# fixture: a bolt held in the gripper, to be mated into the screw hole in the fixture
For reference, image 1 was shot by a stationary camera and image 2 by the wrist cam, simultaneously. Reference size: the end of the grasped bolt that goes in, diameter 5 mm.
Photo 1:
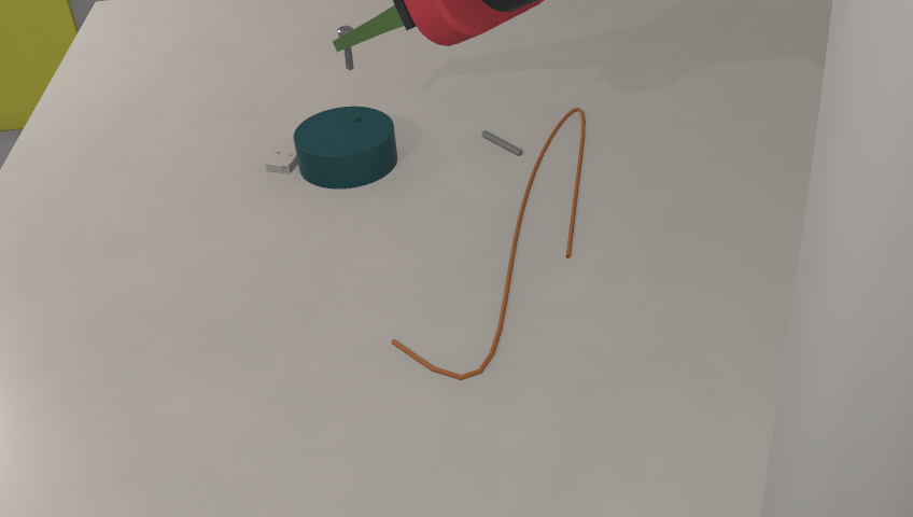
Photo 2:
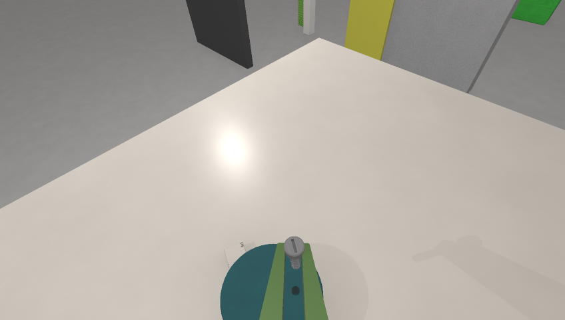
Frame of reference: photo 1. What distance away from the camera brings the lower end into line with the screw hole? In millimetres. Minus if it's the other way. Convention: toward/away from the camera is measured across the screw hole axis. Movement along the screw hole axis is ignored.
-2.5
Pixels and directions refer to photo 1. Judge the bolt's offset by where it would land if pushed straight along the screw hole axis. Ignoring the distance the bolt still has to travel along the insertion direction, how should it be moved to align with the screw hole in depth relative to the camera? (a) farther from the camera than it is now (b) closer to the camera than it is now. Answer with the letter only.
b
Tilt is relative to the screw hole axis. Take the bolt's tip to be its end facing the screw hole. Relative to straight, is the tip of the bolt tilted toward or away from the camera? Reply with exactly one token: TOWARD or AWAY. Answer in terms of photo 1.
AWAY
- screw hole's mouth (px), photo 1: (359, 119)
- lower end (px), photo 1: (349, 68)
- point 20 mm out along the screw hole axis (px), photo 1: (355, 92)
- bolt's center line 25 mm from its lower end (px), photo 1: (345, 32)
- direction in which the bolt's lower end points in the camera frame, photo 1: [0.04, 0.77, 0.64]
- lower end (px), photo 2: (295, 264)
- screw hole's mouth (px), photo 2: (295, 290)
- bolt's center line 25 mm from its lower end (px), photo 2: (294, 247)
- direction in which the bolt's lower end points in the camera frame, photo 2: [0.07, 0.61, 0.79]
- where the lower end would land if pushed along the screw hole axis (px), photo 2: (296, 285)
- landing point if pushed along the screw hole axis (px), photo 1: (357, 118)
